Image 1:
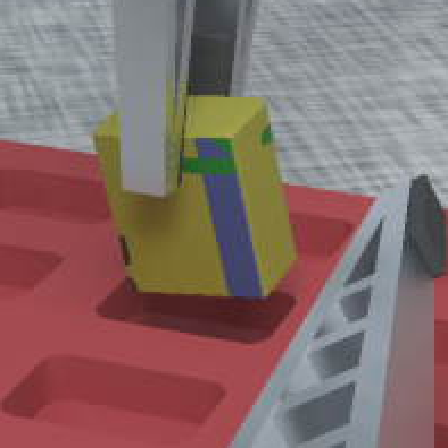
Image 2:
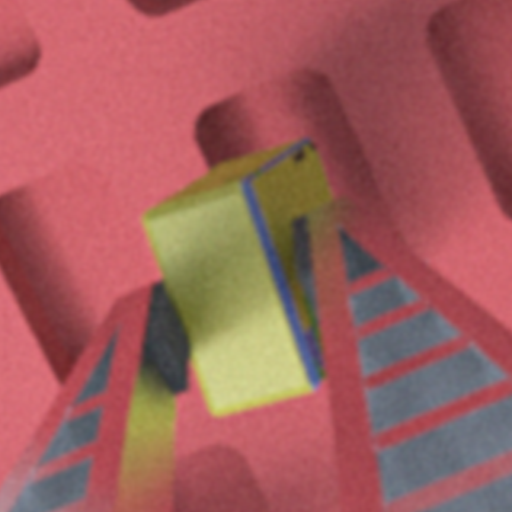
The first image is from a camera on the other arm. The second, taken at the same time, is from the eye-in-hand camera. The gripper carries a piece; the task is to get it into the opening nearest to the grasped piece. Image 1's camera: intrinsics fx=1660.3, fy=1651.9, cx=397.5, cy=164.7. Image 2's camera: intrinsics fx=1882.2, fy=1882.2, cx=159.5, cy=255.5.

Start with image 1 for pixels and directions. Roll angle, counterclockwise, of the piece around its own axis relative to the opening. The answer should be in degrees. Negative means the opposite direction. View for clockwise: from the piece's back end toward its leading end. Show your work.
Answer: Across its leading end, its midline runs from x=154, y=275 to x=277, y=282
Matched to the opening, that would run from x=152, y=277 to x=279, y=279
So it's rolled about 4° clockwise
So: -4
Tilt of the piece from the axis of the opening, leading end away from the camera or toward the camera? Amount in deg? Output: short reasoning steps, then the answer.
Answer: If it were straight, the piece would be seen about 63° from end-on
It's seen about 62° from end-on
Its back end leans 63 - 62 = 1° toward the camera, so its leading end points away from the camera
So: Away, 1 degree
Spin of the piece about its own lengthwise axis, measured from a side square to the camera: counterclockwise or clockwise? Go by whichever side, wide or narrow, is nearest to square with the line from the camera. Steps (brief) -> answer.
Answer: Across its leading end, its midline runs from x=154, y=275 to x=277, y=282
Square to the camera, that would run from x=147, y=294 to x=282, y=263
So it's rolled about 31° clockwise
So: Clockwise
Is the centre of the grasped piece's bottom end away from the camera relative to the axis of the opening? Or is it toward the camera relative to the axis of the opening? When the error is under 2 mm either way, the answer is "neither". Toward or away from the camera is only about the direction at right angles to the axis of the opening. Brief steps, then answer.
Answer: Image 1: leading end at x=215, y=278, opening at x=197, y=305
Image 2: leading end at x=296, y=242, opening at x=300, y=193
Let g be the gap along the axis, d the offset away from image 1's camera, and s the offset to the right in image 1
s ≈ 2.3 mm
In image 1 it looks 3.4 mm out along the axis: 0.89 g + 0.46 d = 3.4
In image 2 it looks 4.8 mm out along the axis: 0.32 g - 0.83 d + 0.45 s = 4.8
Solving: g = 5.1 mm, d = -2.6 mm
So: Toward
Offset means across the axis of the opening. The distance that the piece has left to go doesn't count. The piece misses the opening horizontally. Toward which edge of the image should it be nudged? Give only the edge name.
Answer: left
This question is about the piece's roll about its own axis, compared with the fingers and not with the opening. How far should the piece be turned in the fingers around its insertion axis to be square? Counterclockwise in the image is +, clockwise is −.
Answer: 6°
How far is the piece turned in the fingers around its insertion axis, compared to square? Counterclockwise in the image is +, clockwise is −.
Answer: -6°
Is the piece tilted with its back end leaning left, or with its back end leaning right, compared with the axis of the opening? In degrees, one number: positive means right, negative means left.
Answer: -11
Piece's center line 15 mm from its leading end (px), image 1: x=191, y=175
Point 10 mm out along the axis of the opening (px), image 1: x=196, y=236
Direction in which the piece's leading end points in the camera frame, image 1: [0.15, 0.89, 0.43]
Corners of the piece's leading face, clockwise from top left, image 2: x=225, y=170, x=308, y=144, x=366, y=314, x=283, y=337
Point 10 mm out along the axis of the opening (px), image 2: x=291, y=225
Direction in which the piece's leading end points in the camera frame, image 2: [0.32, -0.23, 0.92]
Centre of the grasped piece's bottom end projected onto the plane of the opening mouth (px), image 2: x=300, y=225
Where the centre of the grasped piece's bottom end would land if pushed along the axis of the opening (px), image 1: x=215, y=313
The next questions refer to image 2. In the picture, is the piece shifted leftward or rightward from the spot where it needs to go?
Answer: It's shifted rightward.
